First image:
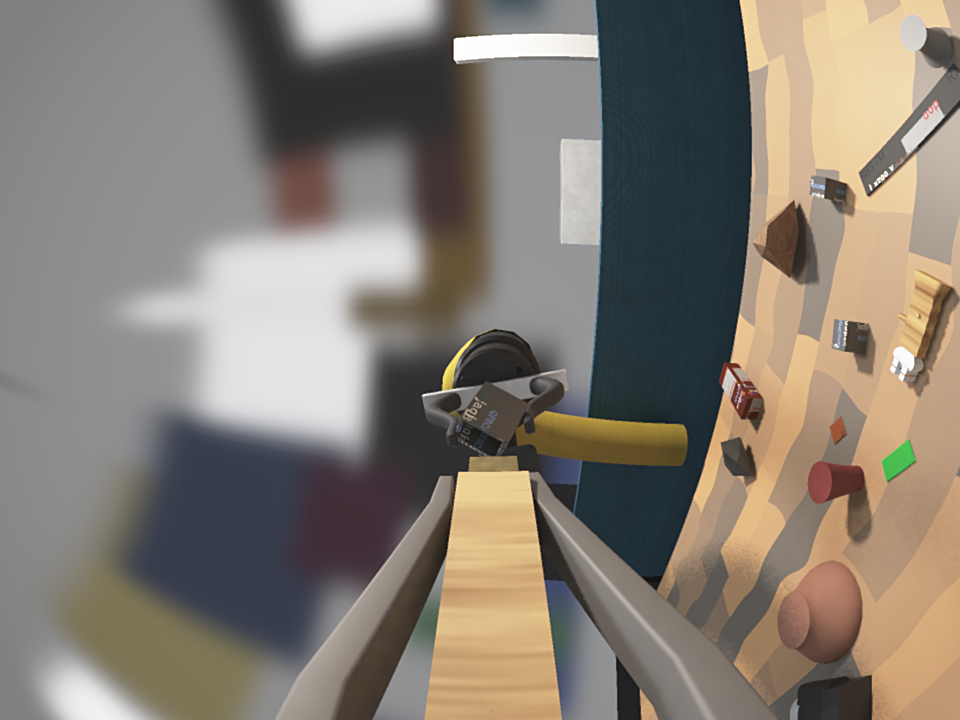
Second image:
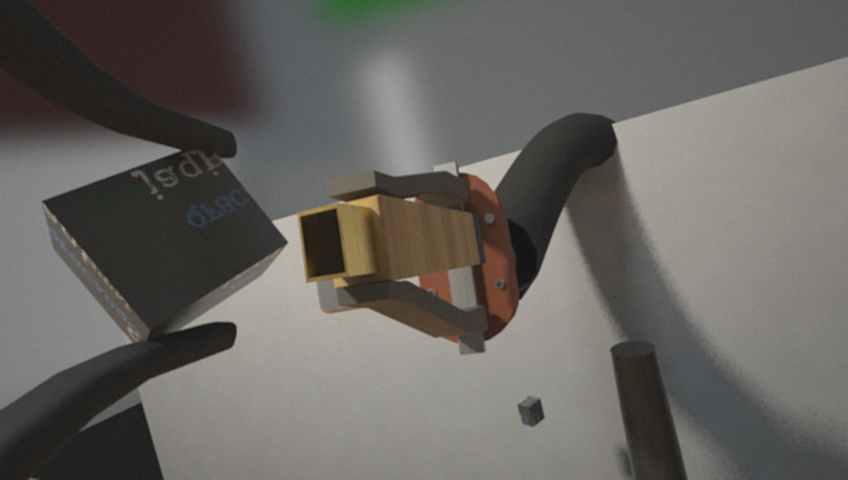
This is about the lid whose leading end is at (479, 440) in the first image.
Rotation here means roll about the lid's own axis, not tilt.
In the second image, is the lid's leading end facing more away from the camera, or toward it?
Away
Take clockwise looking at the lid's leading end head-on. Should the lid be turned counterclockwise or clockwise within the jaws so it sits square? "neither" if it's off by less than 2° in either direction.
Counterclockwise
